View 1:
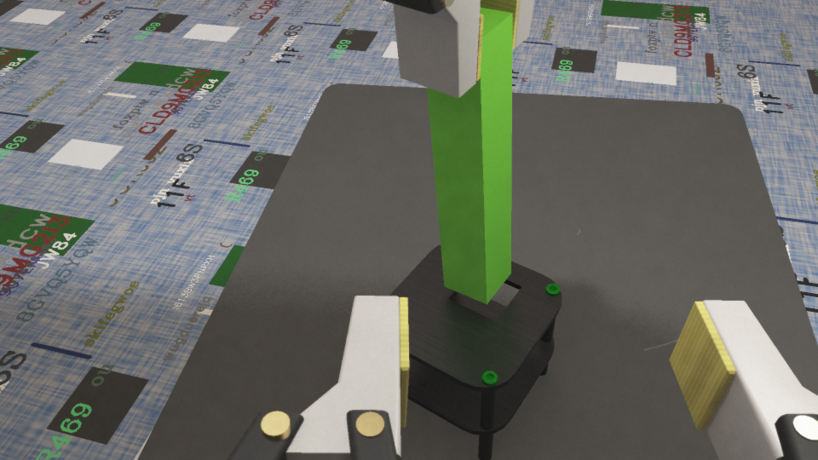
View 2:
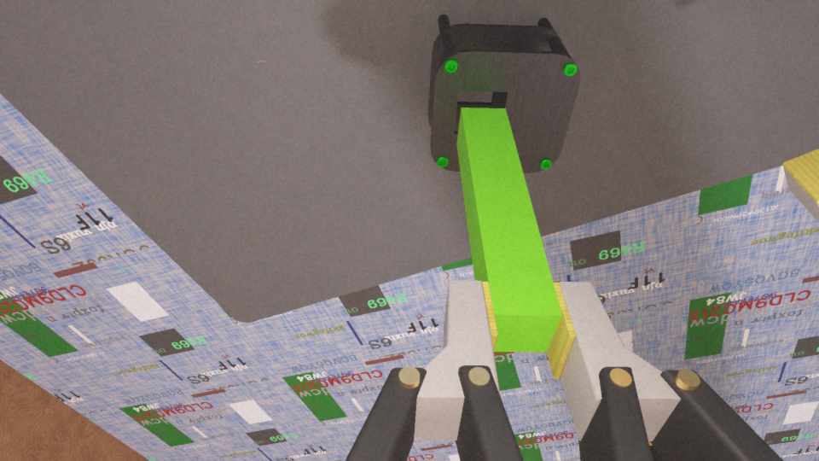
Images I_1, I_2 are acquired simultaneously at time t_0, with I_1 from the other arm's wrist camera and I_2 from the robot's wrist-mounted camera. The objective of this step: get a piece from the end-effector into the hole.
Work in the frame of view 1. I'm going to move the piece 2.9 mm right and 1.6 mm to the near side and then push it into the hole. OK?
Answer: Not yet. Tilt the piece's rear end 3° right, pivoting on its tip. Then make that move, and slide it straight in.
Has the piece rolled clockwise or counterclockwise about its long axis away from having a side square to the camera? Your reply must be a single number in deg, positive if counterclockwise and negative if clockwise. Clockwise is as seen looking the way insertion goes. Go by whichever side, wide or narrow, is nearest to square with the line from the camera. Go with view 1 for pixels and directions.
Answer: -32
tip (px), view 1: (477, 279)
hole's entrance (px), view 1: (485, 292)
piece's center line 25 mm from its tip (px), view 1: (475, 227)
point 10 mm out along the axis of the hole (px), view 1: (486, 273)
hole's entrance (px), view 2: (480, 113)
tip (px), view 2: (480, 127)
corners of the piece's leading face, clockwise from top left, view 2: (461, 107), (505, 108), (498, 145), (456, 144)
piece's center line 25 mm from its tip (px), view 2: (488, 165)
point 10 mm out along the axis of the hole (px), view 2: (483, 126)
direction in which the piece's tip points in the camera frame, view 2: [-0.01, -0.71, 0.71]
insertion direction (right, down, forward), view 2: [-0.01, -0.66, 0.75]
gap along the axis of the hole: 4.8 mm
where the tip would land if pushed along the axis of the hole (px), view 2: (479, 121)
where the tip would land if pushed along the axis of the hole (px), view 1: (477, 288)
